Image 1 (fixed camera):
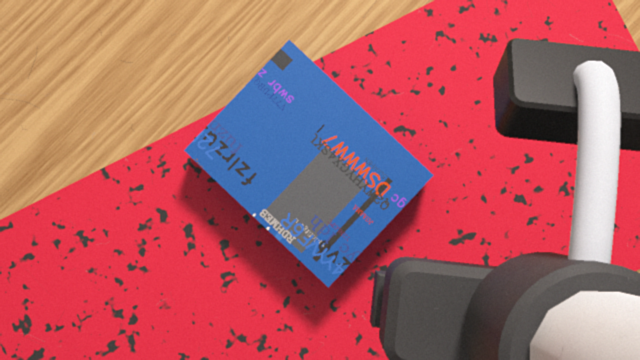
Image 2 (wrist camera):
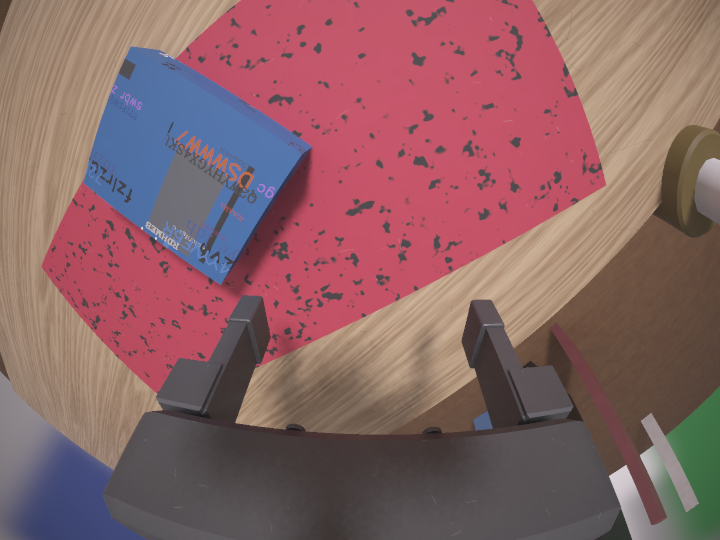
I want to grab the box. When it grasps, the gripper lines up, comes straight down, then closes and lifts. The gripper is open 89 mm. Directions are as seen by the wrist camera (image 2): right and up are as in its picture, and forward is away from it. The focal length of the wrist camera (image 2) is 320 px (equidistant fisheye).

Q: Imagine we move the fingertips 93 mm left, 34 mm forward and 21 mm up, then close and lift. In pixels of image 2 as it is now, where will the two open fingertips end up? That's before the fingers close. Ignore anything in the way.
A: (148, 271) and (276, 274)

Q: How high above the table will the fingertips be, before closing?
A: 28 mm

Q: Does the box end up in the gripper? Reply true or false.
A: false

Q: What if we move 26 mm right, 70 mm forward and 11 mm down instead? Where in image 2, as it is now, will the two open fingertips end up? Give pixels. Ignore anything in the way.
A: (335, 319) and (467, 320)

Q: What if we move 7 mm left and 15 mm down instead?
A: (254, 349) and (449, 354)
